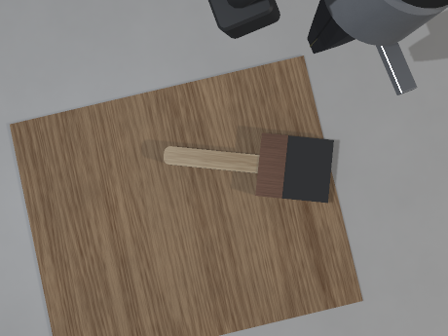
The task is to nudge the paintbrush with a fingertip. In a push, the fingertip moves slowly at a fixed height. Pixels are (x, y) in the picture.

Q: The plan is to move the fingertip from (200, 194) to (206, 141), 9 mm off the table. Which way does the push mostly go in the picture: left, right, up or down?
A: up

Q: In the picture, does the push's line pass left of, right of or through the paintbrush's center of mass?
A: Left of it

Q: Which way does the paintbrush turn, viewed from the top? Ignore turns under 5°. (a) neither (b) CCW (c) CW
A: c
